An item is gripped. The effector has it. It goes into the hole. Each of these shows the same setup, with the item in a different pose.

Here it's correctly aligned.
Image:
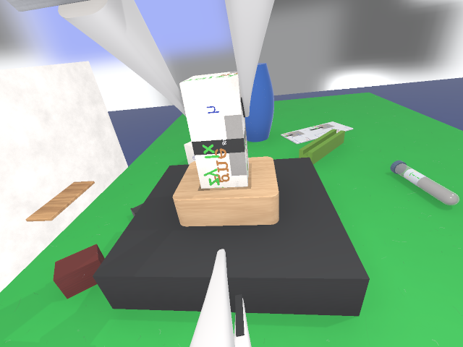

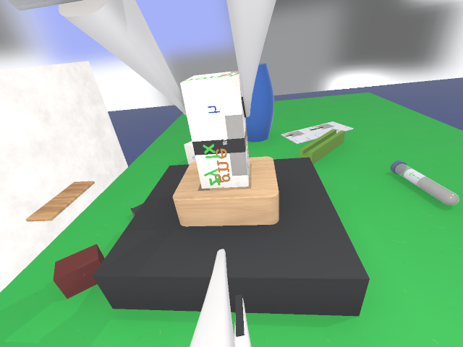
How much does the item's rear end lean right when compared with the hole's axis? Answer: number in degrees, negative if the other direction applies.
0

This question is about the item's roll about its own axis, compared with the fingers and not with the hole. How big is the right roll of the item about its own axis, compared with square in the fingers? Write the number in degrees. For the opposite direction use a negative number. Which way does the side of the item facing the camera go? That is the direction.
0

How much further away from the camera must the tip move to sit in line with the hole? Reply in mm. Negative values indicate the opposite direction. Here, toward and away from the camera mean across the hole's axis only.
+0.5
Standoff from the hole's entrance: 0.4 mm

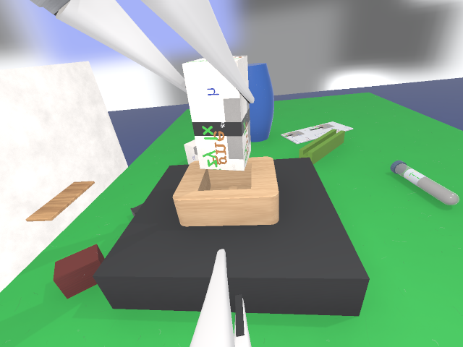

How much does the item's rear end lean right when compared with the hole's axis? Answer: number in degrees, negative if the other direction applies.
+2

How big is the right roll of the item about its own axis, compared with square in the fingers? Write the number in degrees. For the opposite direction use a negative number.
+27

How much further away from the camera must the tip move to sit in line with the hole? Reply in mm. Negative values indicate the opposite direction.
-12.1
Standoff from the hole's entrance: 10.8 mm

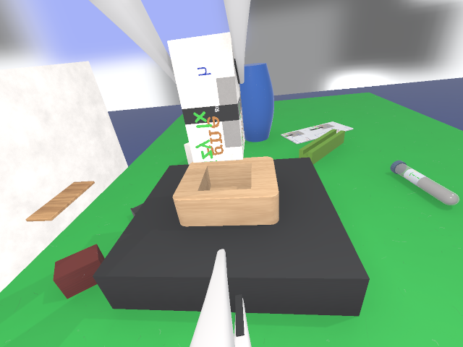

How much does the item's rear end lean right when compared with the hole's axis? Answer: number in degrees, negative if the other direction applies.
0

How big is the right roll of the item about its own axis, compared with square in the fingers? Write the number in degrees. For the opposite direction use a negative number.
0
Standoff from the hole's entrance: 25.2 mm

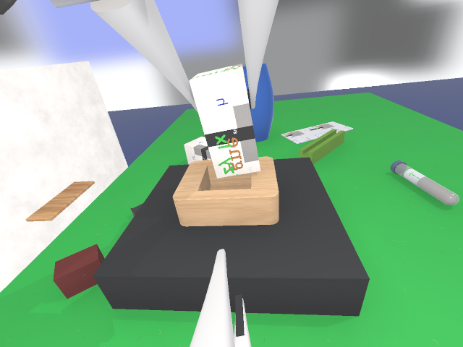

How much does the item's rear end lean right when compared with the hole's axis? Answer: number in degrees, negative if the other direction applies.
-6

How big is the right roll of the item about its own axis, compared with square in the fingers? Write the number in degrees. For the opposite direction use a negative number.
+3

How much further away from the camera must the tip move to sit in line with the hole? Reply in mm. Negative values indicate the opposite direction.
-15.0
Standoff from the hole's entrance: 2.4 mm

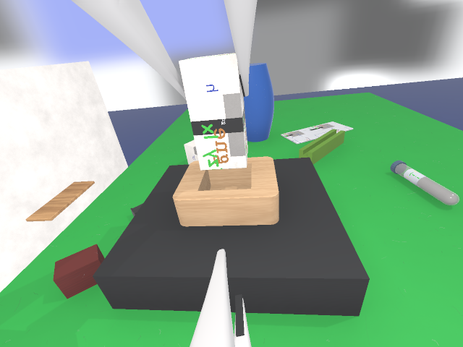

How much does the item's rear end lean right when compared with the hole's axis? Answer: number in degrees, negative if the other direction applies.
0

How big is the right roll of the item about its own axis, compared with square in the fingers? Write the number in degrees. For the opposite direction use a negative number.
0

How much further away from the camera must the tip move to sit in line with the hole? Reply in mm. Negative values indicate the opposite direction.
-8.6
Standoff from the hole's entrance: 13.2 mm

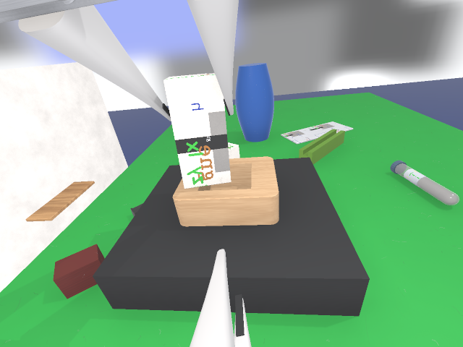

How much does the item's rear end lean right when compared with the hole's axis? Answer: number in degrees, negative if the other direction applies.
+2

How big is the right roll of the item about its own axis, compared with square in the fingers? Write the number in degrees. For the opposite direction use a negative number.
+14

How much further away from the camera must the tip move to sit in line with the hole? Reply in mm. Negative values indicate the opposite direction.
-4.5
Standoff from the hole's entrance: 1.7 mm

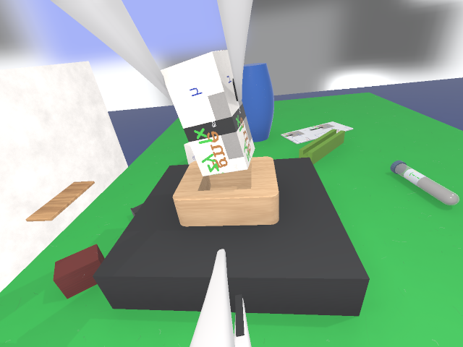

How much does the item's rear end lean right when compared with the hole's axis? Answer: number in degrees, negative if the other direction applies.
-10

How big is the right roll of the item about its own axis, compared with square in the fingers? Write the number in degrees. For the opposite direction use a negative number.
-9

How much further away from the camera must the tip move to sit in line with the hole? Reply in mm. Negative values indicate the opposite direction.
+0.9
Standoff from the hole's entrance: 14.1 mm
